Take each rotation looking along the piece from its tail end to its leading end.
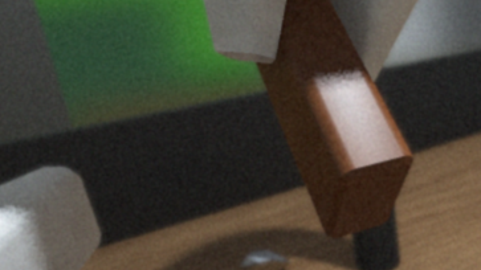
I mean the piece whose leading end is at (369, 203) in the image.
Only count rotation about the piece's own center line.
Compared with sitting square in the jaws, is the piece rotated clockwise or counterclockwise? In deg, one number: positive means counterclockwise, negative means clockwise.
-31
